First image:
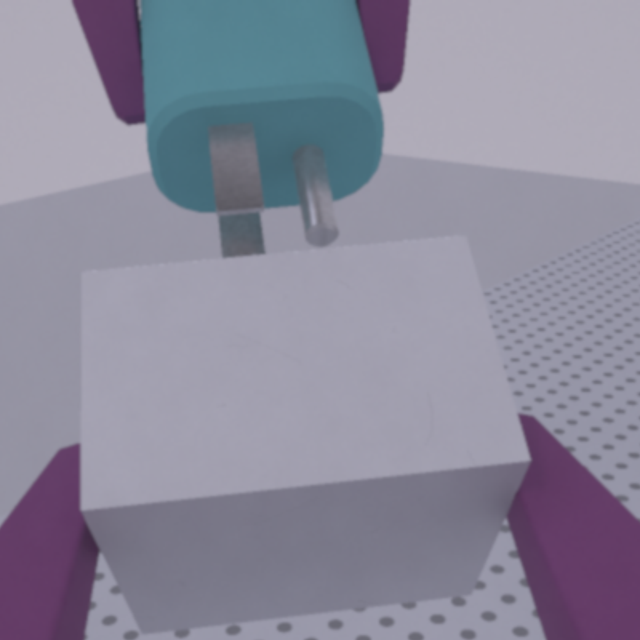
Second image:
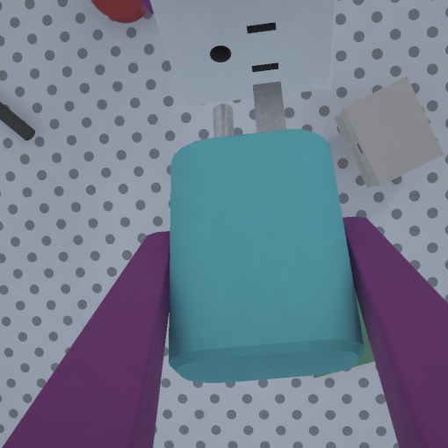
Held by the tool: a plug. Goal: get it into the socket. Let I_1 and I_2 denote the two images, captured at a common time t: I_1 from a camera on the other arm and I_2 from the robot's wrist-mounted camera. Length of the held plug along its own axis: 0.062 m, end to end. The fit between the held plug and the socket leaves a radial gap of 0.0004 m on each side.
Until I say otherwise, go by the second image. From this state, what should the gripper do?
It's lined up and straight, so push it straight in.
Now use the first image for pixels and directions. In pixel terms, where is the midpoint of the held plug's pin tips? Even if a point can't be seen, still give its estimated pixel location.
(280, 241)
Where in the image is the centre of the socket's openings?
(294, 345)
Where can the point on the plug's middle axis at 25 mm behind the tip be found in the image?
(262, 119)
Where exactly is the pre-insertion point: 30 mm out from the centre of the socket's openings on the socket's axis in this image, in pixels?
(270, 178)
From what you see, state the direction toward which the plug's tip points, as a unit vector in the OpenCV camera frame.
[0.12, 0.85, -0.51]
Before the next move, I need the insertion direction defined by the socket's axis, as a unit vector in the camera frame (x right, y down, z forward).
[0.12, 0.85, -0.51]
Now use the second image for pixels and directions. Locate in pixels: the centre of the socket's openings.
(243, 51)
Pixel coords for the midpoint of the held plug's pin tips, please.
(247, 106)
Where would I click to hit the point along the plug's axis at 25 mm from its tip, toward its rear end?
(254, 195)
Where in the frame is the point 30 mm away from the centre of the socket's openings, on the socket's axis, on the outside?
(250, 146)
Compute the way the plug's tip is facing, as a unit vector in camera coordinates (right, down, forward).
[-0.06, -0.89, 0.46]
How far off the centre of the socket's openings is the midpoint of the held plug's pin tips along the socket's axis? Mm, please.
18.0 mm
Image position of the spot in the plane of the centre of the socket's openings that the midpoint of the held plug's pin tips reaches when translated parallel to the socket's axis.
(242, 51)
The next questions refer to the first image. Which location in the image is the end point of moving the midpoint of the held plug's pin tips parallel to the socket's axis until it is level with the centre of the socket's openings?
(295, 346)
